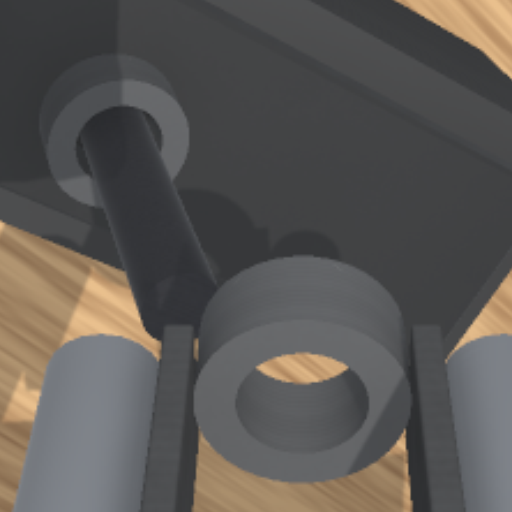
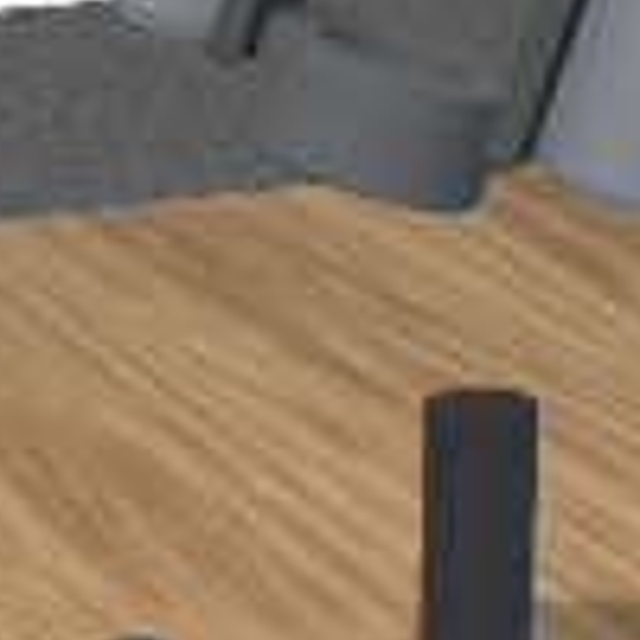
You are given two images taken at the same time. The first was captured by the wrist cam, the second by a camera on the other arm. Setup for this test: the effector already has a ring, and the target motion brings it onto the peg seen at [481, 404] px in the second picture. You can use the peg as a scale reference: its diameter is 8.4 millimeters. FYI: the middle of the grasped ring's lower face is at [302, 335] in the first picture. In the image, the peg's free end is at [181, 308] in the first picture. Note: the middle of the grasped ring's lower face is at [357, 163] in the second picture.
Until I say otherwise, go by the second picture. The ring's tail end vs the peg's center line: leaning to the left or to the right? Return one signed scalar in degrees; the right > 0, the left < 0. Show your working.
Leading end at [357, 163]
10 mm back along its center line: [403, 27]
If it were straight, that would be at [358, 20]
The difference has a component of 45.6 px to the right
At about 14.87 px/mm, that's 45.6 / 14.87 = 3.1 mm
Its tail end leans asin(3.1 / 10) = 18° that way, so its leading end points to the left
So: 18
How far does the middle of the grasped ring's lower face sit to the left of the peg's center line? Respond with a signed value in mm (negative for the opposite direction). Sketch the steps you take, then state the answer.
Leading end at [357, 163], peg at [481, 404]
Gap along the axis ≈ 19.5 mm
Pushed straight on, it lands at [355, 434]
Its miss has a component of 124.9 px to the left
Scale that way ≈ 14.05 px/mm
Offset = 124.9 / 14.05 = 8.9 mm
So: 8.9
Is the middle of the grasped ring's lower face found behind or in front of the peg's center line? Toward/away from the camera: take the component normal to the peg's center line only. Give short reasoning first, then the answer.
The second picture: leading end at [357, 163], peg at [481, 404]
The first picture: leading end at [302, 335], peg at [181, 308]
Let g be the gap along the axis, d the offset away from the second picture's camera, and s the offset to the right in the second picture
s ≈ -8.9 mm
In the second picture it looks 16.3 mm out along the axis: 0.95 g + 0.31 d + 0.01 s = 16.3
In the first picture it looks 6.0 mm out along the axis: 0.6 g + 0.8 d + 0.01 s = 6.0
Solving: g = 19.6 mm, d = -7.1 mm
So: in front
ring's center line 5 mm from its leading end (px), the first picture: [302, 377]
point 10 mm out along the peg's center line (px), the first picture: [205, 369]
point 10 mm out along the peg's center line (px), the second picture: [483, 271]
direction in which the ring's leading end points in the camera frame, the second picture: [-0.30, 0.86, 0.41]
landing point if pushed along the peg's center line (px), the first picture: [243, 219]
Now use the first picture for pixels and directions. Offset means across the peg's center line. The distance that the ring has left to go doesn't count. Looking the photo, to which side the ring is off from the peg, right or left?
Right
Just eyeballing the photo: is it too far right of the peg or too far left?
It's too far right.
